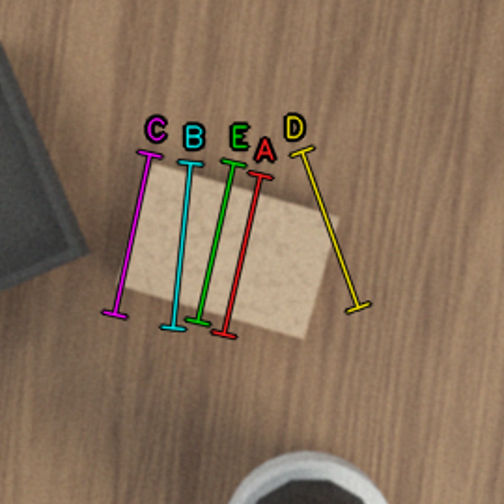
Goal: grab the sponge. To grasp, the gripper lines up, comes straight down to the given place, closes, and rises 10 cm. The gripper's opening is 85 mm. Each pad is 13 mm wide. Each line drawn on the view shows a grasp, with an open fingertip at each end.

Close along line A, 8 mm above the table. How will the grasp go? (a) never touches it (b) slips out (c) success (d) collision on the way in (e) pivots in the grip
c
